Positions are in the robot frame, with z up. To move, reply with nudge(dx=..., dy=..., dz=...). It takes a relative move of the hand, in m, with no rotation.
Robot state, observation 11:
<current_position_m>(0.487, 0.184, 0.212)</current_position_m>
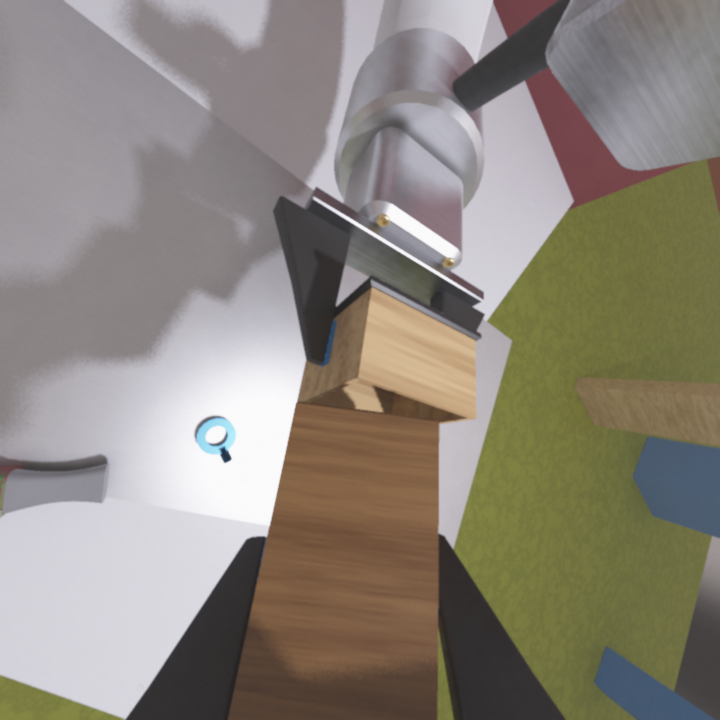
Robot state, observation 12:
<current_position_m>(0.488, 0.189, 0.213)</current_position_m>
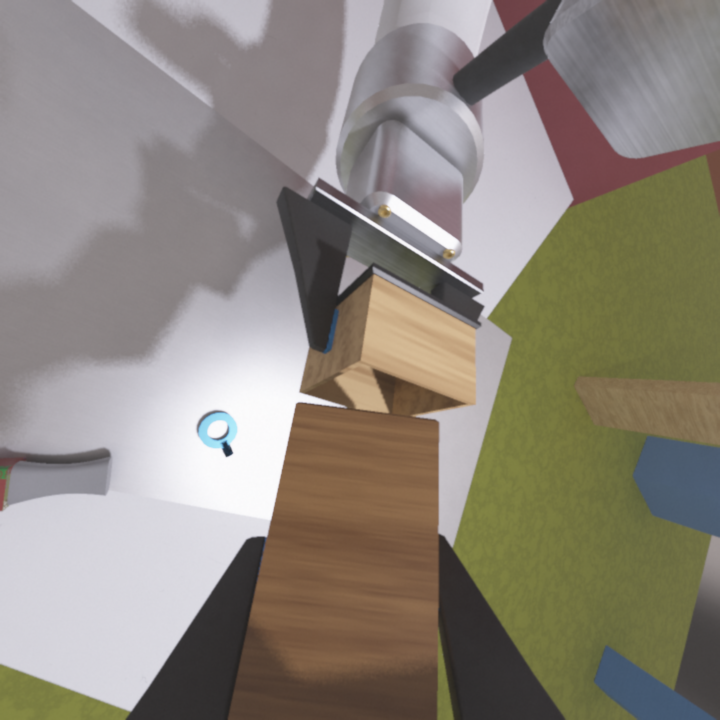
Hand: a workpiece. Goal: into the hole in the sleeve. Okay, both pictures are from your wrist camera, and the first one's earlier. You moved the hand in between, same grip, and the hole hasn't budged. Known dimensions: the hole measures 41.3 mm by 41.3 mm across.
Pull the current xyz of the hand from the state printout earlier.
(0.488, 0.189, 0.213)
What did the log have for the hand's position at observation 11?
(0.487, 0.184, 0.212)
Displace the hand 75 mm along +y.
nudge(dx=0.000, dy=0.075, dz=0.000)
